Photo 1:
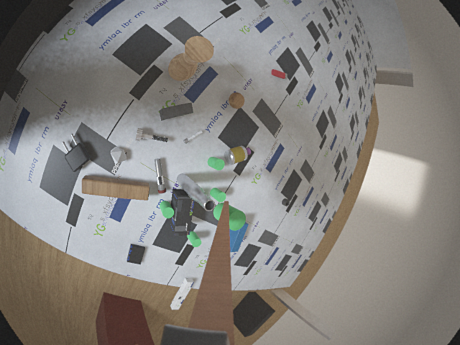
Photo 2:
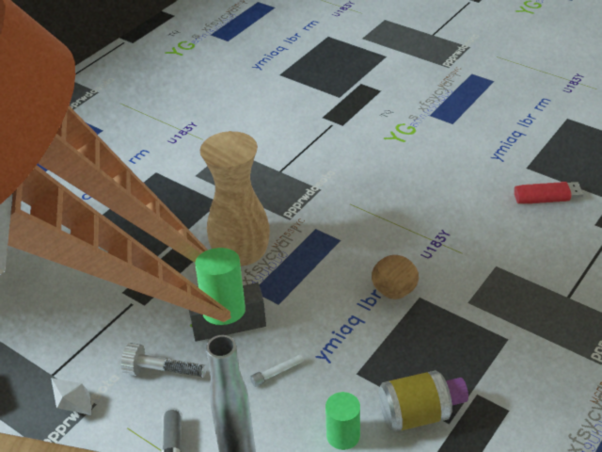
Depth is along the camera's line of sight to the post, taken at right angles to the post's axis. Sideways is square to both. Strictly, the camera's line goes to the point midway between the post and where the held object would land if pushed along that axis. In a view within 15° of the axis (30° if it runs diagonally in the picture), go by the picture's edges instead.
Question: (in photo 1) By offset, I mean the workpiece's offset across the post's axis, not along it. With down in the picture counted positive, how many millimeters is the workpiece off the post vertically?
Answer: -4 mm

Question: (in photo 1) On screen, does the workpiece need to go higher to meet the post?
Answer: No

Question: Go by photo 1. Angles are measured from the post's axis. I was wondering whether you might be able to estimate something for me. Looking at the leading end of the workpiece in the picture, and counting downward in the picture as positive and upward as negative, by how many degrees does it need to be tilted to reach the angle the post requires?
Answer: -5°

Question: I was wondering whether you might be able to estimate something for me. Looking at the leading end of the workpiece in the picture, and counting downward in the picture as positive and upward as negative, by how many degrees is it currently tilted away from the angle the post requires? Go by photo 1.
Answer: +5°

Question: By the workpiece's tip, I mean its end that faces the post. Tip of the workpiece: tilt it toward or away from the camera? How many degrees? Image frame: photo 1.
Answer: Toward, 6°
